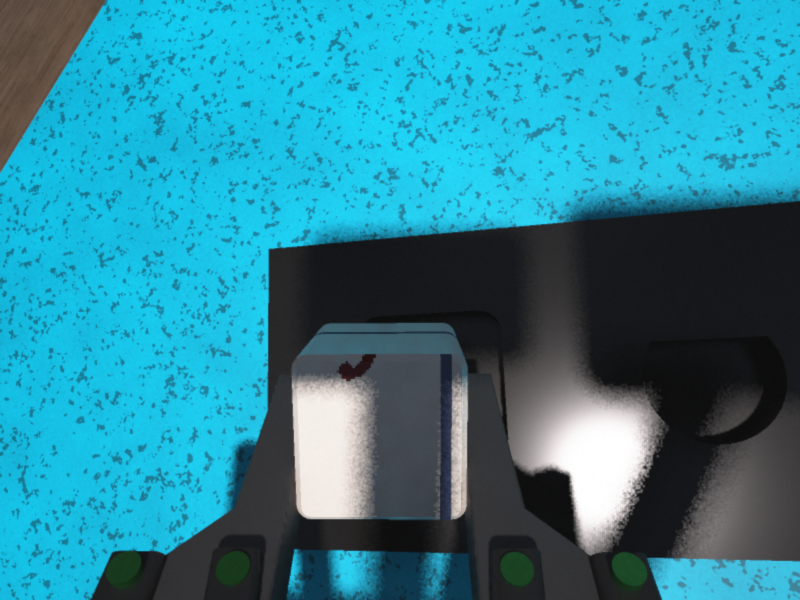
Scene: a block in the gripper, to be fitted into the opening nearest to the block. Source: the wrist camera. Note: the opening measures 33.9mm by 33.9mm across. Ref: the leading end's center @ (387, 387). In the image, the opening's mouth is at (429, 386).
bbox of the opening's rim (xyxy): [356, 308, 509, 463]
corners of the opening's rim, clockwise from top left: (356, 317), (500, 308), (509, 462), (359, 463)
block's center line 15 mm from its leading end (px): (383, 412)
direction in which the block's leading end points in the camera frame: [0.02, -0.14, 0.99]
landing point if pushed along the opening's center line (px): (397, 388)
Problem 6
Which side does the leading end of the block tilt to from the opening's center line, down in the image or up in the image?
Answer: up
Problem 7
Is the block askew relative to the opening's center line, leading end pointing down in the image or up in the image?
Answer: up
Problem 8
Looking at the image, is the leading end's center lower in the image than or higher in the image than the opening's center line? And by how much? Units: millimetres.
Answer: 0.3 mm lower
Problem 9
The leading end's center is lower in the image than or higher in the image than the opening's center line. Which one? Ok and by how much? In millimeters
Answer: 0.3 mm lower
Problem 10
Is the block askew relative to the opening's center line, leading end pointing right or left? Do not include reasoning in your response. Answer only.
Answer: left
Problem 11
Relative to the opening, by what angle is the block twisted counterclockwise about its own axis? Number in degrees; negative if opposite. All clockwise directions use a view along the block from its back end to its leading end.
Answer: -3
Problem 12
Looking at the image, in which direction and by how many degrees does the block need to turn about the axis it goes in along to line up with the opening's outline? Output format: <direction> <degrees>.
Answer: counterclockwise 3
